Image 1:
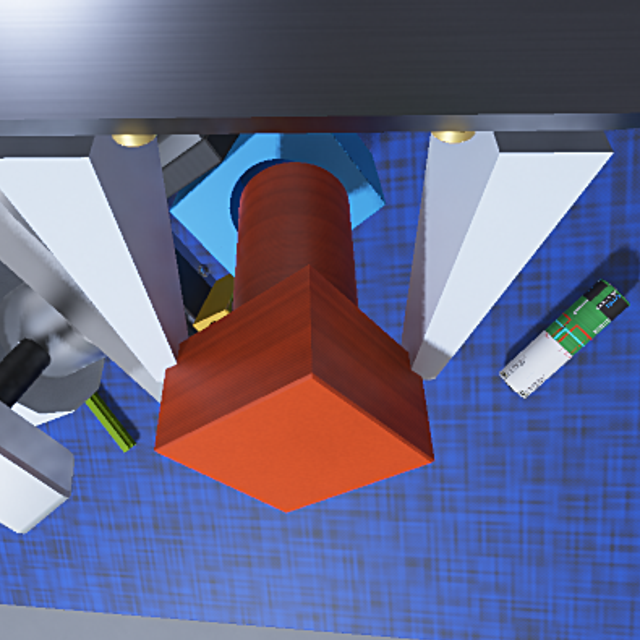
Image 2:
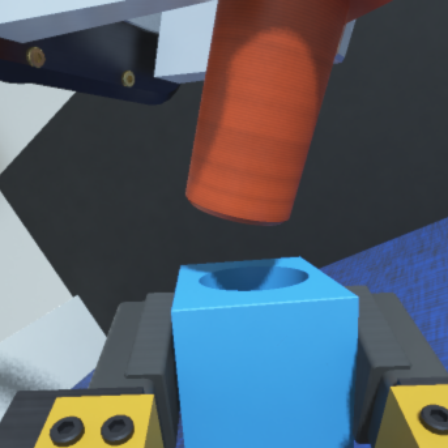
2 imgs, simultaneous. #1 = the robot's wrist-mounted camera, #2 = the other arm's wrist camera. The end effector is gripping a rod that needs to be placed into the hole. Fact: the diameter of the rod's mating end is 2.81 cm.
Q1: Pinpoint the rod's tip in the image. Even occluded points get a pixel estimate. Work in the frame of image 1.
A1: (294, 205)
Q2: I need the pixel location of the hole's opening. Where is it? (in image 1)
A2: (279, 209)
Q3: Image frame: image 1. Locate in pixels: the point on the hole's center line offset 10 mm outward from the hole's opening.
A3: (277, 223)
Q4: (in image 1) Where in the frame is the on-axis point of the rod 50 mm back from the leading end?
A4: (295, 361)
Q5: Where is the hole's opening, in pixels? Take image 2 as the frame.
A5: (253, 277)
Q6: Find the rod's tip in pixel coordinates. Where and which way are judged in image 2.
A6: (236, 209)
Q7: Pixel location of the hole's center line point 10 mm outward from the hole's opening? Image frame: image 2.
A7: (251, 238)
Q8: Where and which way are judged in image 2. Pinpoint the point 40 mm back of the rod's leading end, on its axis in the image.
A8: (275, 35)
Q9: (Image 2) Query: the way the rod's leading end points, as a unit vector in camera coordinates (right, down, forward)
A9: [-0.21, 0.88, 0.43]
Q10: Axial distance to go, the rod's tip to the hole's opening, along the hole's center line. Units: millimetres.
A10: 16.7 mm
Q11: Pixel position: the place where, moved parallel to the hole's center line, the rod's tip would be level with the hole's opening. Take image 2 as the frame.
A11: (239, 271)
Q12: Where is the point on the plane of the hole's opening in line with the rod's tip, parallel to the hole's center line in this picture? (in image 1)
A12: (295, 183)
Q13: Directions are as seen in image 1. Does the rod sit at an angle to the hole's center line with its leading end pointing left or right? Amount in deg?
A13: left, 2°
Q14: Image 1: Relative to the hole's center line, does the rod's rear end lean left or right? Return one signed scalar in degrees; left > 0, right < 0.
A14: -2
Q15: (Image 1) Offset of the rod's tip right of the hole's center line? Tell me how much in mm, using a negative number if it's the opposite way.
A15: 4.1
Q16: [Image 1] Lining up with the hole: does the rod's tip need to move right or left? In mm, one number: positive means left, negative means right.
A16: 4.1
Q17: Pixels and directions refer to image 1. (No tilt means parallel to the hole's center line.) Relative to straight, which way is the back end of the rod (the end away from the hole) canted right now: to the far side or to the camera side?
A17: Far side
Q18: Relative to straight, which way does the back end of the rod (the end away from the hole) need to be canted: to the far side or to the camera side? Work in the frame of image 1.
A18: Camera side
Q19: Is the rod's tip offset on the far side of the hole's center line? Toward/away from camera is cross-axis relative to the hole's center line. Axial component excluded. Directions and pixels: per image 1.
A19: no
